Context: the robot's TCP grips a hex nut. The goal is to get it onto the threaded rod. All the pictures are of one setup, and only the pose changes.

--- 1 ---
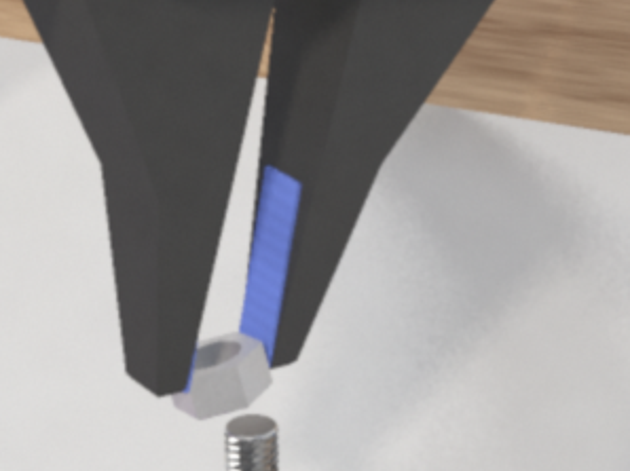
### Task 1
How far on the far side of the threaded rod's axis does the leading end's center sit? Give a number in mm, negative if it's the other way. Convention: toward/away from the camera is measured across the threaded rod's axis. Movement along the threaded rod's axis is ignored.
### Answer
2.6

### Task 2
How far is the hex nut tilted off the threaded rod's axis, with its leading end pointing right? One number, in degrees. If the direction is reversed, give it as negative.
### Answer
14
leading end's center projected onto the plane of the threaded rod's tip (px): (224, 418)

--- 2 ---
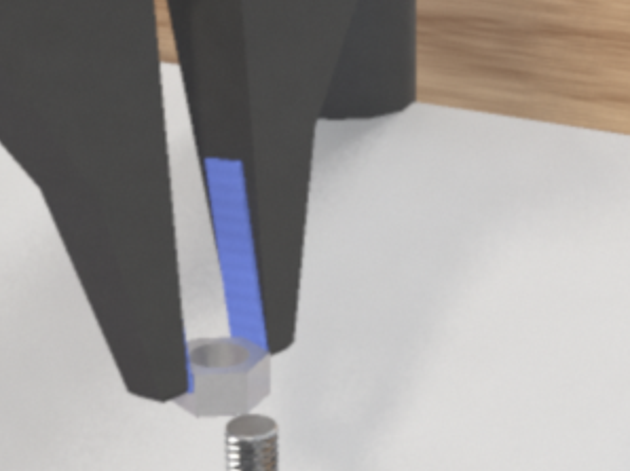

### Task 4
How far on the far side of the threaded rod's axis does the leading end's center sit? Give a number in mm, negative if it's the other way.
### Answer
3.0

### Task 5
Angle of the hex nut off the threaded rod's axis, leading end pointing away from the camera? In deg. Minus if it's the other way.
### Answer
-1

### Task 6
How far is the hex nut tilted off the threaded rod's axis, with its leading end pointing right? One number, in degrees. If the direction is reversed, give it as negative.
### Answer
0
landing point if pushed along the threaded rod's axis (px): (220, 417)

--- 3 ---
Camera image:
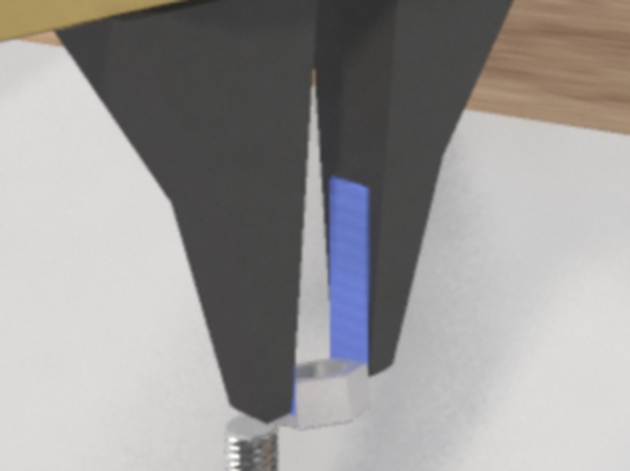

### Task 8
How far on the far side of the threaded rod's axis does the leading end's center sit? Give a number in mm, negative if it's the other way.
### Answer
-1.3

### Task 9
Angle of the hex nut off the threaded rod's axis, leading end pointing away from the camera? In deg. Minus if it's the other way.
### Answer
-12

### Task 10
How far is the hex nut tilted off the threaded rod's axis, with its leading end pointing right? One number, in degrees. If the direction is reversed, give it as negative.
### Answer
7
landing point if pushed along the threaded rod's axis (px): (321, 427)
